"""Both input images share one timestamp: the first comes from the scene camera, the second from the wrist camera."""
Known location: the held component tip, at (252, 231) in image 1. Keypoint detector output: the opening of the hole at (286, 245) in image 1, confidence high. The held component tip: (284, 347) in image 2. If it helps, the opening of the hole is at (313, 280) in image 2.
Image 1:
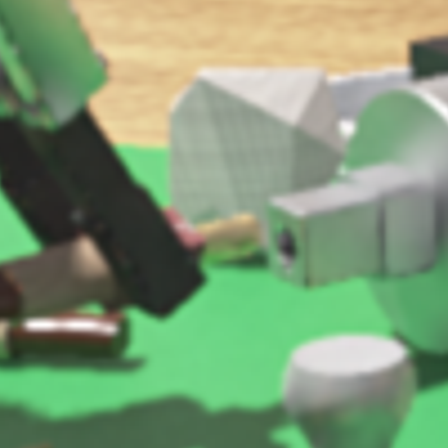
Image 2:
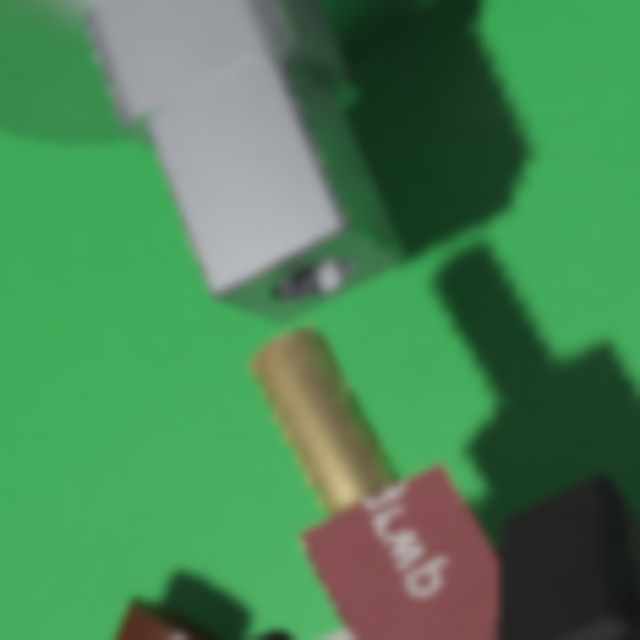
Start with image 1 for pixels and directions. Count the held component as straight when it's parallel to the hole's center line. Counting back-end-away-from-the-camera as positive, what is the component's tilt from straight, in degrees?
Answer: -5 degrees
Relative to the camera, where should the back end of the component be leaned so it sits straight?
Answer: Away from the camera
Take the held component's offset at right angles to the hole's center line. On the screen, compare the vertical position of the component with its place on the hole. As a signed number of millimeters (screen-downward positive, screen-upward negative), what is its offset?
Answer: -4 mm
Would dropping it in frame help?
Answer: Yes
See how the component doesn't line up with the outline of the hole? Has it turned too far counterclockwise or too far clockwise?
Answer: clockwise
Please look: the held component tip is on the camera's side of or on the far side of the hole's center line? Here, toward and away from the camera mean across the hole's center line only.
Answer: far side
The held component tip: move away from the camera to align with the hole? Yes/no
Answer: no
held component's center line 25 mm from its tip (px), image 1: (143, 259)
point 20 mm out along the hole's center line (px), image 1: (195, 266)
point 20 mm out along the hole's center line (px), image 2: (402, 491)
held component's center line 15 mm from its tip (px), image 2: (366, 501)
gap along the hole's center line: 5 mm
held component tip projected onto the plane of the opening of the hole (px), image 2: (262, 294)
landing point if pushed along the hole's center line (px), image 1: (275, 226)
